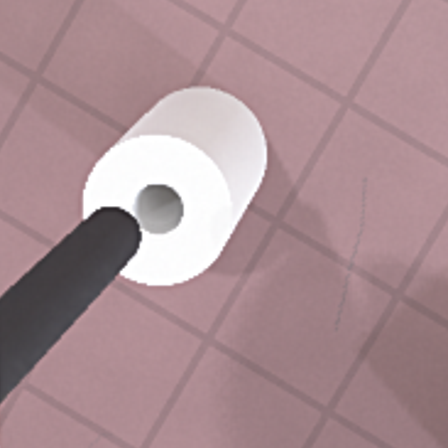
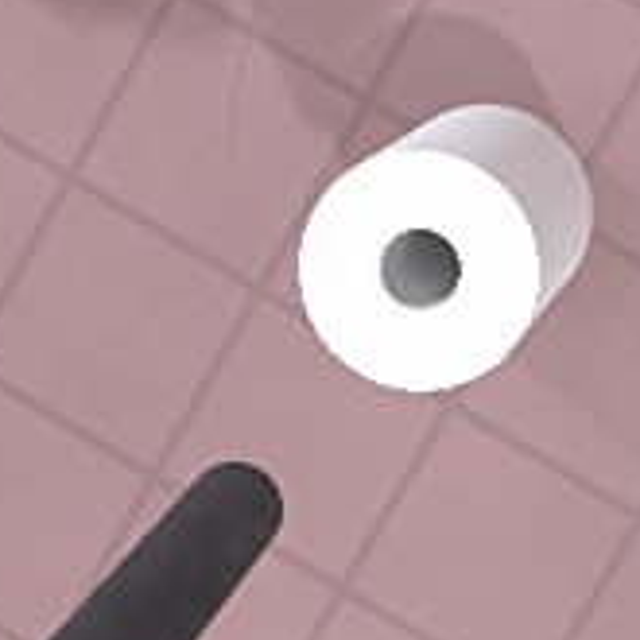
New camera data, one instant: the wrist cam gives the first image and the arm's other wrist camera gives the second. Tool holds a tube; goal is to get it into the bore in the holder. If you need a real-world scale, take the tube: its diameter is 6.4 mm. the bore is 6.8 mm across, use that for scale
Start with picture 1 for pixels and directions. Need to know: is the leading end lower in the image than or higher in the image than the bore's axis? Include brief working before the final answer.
Leading end at [112, 235], bore at [157, 210]
Gap along the axis ≈ 35.8 mm
Pushed straight in, it lands at [186, 144]
Its miss has a component of 66.3 px toward the top of the picture
Scale that way ≈ 7.74 px/mm
Offset = 66.3 / 7.74 = 8.6 mm
=> higher
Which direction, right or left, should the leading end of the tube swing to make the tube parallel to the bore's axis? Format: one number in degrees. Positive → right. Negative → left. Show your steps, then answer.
Leading end at [112, 235]
20 mm back along its center line: [42, 305]
If it were straight, that would be at [53, 306]
The difference has a component of 11.8 px left
At about 10.75 px/mm, that's 11.8 / 10.75 = 1.1 mm
Its back end leans asin(1.1 / 20) = 3° that way, so its leading end points right
=> -3
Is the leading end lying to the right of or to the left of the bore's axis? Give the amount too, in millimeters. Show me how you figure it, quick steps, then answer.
Leading end at [112, 235], bore at [157, 210]
Gap along the axis ≈ 35.8 mm
Pushed straight in, it lands at [186, 144]
Its miss has a component of 30.4 px right
Scale that way ≈ 7.72 px/mm
Offset = 30.4 / 7.72 = 3.9 mm
=> right, 3.9 mm
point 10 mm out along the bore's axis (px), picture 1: [137, 235]
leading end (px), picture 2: [235, 509]
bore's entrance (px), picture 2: [418, 270]
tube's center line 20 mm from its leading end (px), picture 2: [147, 614]
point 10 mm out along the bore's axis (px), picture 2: [388, 297]
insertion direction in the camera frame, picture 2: [0.07, -0.06, 1.00]
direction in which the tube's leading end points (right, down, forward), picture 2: [0.02, -0.07, 1.00]
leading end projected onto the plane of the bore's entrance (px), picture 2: [371, 375]
